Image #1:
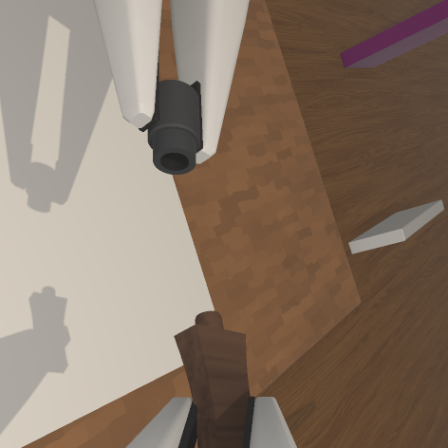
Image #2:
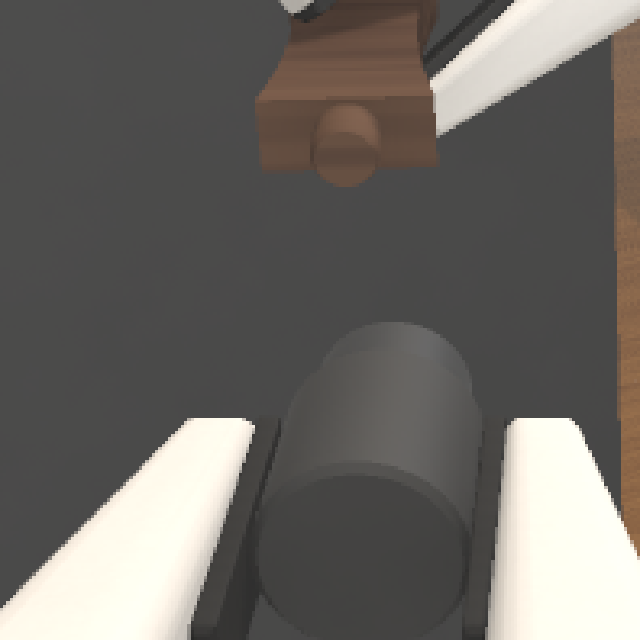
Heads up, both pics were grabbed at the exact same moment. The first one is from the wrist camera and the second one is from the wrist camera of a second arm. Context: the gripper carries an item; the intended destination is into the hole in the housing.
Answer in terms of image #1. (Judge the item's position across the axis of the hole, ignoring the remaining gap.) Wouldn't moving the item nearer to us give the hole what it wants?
Yes
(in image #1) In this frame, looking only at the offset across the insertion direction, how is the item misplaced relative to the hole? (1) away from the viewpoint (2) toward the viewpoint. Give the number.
1
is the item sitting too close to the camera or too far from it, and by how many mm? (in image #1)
too far from the camera, 6 mm
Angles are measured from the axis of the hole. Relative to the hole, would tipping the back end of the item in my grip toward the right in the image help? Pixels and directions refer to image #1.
No
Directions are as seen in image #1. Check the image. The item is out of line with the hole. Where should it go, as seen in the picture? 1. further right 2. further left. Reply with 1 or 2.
2
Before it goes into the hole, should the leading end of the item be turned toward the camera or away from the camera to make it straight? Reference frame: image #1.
toward
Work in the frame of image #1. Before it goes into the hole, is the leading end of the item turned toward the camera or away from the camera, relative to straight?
away
